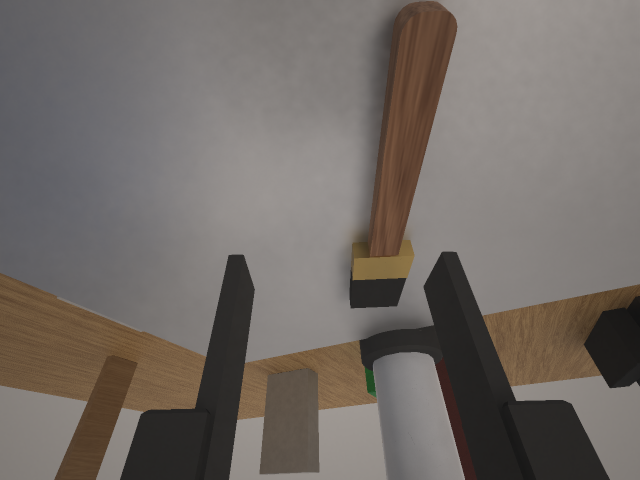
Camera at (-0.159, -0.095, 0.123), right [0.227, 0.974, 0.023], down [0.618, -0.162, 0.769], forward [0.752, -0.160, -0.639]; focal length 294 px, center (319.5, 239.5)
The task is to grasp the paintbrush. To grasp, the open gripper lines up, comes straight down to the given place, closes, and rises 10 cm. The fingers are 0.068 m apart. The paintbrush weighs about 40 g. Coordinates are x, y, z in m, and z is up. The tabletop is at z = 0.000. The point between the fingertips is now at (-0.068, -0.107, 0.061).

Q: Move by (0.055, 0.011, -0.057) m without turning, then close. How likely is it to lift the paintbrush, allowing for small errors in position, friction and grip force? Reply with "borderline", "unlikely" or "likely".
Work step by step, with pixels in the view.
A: Open fingertips: (313, 239) and (420, 238)
Their height above the table: 0.003 m
Way in: clear.
The fingers overlap it by 0.010 m from their tips.
Width at the pads: 0.038 m
Once gripped, the pads press on it head-on.
Weight: about 40 g
Center of mass: (384, 238), 0.007 m horizontally from the middle of where it's gripped
The pads can hold that.
Answer: likely
